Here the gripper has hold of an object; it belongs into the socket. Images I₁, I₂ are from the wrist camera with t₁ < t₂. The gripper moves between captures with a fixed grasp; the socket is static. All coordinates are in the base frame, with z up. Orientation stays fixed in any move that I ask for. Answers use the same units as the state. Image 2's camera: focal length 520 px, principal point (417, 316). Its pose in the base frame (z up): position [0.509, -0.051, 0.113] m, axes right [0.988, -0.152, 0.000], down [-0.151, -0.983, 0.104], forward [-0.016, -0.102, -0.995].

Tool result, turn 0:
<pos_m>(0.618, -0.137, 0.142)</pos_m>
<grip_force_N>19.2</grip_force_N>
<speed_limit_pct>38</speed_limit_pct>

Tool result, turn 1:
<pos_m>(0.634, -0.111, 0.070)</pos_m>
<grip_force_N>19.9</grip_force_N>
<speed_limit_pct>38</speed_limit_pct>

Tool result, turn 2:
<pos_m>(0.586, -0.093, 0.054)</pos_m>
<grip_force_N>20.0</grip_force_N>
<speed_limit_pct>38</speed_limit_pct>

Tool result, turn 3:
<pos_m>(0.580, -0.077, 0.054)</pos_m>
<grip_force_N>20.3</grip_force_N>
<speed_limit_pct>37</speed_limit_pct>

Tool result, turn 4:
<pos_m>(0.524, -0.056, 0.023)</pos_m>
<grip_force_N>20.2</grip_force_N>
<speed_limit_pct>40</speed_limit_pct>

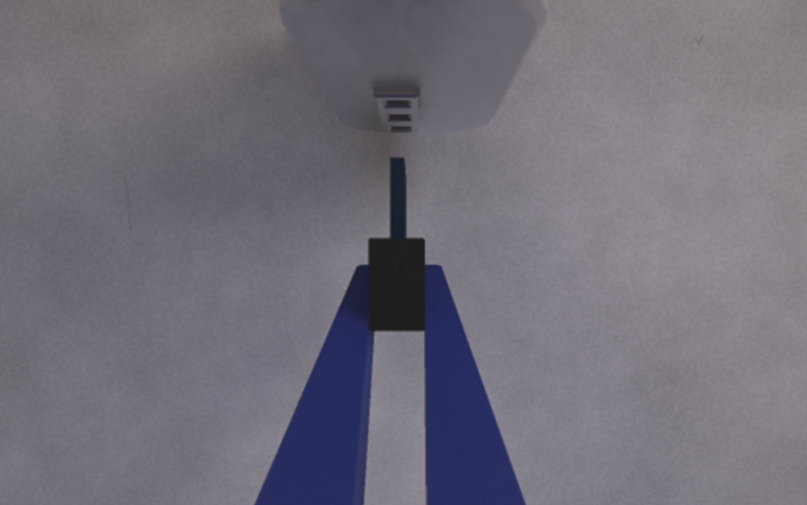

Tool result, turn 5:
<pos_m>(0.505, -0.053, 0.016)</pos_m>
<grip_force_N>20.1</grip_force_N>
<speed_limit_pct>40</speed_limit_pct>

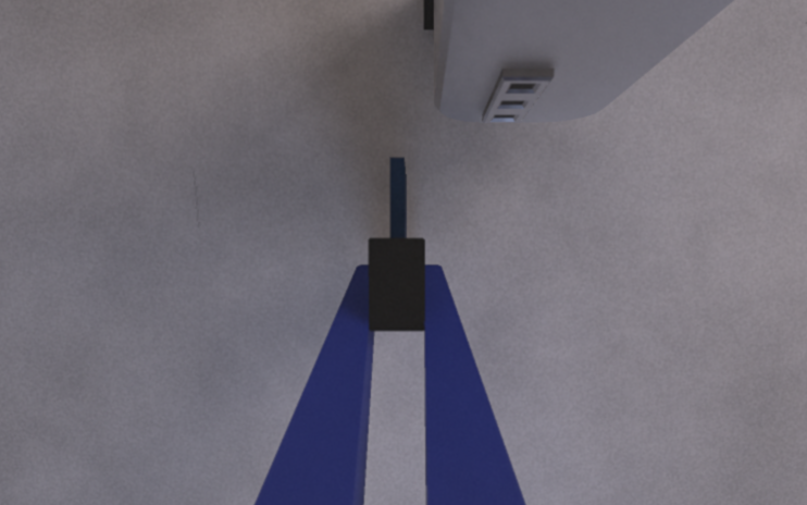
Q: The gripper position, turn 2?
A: (0.586, -0.093, 0.054)

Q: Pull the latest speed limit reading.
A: 40%

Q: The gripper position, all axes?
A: (0.505, -0.053, 0.016)
